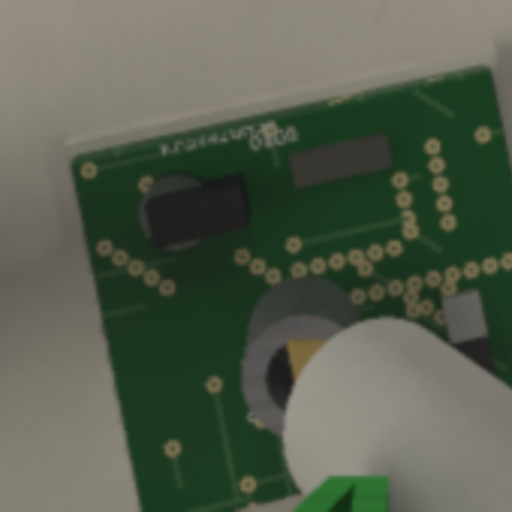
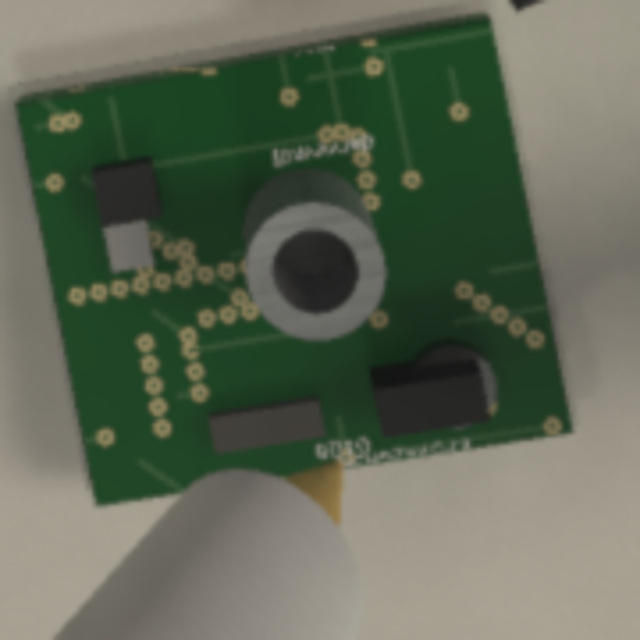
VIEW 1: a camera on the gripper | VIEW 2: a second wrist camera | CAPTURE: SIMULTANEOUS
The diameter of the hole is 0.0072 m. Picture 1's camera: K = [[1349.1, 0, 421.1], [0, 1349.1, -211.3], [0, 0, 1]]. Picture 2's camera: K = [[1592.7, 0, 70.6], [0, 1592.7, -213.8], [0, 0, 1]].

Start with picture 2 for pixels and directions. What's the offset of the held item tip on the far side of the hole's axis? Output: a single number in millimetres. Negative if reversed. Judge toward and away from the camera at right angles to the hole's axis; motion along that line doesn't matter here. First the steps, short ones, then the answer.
Picture 2: leading end at (338, 466), hole at (315, 271)
Picture 1: leading end at (292, 343), hole at (304, 377)
Let g be the gap along the axis, d the offset away from picture 2's camera, and s the offset to the right in picture 2
s ≈ -0.8 mm
In picture 2 it looks 13.9 mm out along the axis: 0.31 g + 0.95 d + 0.01 s = 13.9
In picture 1 it looks -2.6 mm out along the axis: 0.37 g - 0.91 d + 0.19 s = -2.6
Solving: g = 16.3 mm, d = 9.3 mm
Answer: 9.3

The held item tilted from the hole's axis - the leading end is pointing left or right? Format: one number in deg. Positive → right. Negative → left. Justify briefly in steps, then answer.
Leading end at (338, 466)
20 mm back along its center line: (241, 600)
If it were straight, that would be at (361, 611)
The difference has a component of 118.1 px left
At about 16.03 px/mm, that's 118.1 / 16.03 = 7.4 mm
Its back end leans asin(7.4 / 20) = 22° that way, so its leading end points right
Answer: 22
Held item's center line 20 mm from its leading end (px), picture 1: (393, 434)
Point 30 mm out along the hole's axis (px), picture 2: (342, 420)
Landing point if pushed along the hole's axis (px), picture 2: (324, 380)
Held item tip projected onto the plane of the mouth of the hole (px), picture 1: (295, 278)

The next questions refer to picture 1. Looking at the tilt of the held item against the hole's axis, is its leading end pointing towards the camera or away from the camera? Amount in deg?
3 degrees away

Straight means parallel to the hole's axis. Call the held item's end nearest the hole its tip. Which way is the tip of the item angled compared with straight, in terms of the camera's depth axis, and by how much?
Away from the camera, 3°
